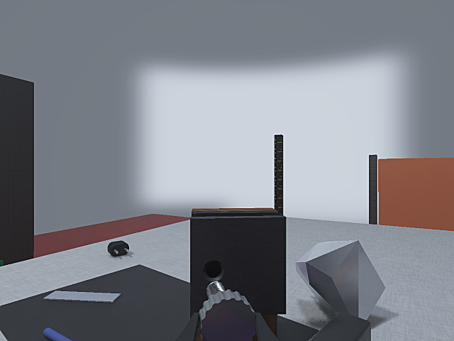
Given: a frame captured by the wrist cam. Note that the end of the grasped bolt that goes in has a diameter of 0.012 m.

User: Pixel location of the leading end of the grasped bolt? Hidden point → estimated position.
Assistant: x=215, y=290
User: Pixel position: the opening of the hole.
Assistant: x=213, y=270
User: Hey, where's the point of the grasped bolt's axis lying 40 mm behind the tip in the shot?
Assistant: x=227, y=322
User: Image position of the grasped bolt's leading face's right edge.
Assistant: x=224, y=288
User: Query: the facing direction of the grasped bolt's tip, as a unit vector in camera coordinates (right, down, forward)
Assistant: [-0.20, 0.00, 0.98]
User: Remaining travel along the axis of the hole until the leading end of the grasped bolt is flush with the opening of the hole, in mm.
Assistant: 35.2 mm
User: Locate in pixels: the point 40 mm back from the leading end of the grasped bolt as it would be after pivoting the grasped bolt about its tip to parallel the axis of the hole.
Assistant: x=218, y=323
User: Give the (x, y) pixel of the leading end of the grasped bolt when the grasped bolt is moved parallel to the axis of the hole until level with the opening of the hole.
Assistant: x=213, y=270
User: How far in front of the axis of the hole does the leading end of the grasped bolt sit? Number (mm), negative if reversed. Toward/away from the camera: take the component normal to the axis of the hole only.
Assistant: 0.2
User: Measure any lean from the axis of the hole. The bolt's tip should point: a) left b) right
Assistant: b
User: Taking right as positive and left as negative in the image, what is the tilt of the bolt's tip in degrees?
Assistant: -7°
